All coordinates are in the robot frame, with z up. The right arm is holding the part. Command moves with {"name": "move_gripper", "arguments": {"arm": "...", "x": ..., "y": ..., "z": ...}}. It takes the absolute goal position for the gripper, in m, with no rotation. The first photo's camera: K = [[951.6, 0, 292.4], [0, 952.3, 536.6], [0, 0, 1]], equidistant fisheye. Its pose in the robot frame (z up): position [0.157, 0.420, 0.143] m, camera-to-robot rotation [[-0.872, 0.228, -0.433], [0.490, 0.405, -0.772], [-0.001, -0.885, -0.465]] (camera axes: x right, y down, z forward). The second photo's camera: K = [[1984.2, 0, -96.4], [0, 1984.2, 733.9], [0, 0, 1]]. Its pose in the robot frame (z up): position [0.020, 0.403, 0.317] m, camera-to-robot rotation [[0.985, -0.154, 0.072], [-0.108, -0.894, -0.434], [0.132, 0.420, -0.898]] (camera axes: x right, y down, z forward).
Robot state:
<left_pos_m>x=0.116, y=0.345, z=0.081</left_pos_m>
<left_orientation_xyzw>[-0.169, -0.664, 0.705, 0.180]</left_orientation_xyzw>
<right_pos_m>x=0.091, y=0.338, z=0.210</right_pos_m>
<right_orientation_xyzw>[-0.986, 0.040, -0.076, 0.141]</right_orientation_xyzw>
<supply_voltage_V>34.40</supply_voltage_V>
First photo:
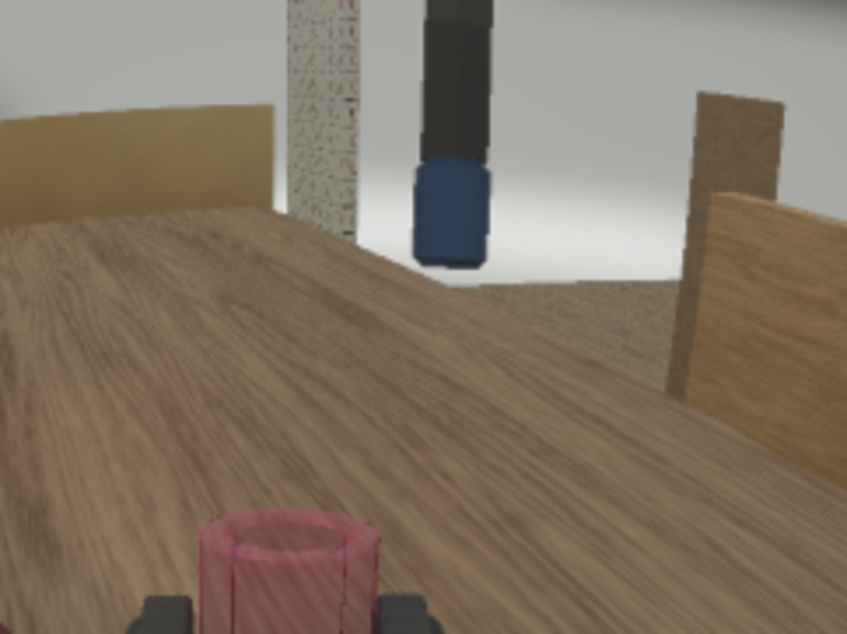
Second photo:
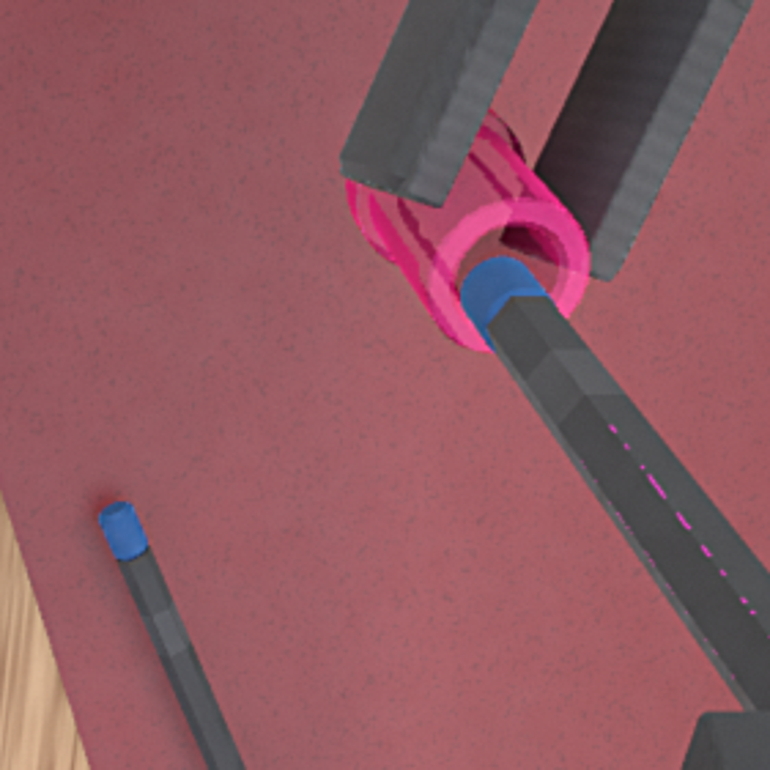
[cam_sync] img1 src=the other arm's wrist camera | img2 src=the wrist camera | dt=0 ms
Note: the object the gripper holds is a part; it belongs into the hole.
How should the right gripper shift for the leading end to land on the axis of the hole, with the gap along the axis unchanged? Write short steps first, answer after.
Now at x=0.091, y=0.338, z=0.210
Move by x=0.010, y=-0.011, z=0.000
x: 0.091 + 0.010 = 0.101
y: 0.338 - 0.011 = 0.327
z: 0.210 + 0.000 = 0.210
Answer: {"name": "move_gripper", "arguments": {"arm": "right", "x": 0.101, "y": 0.327, "z": 0.210}}
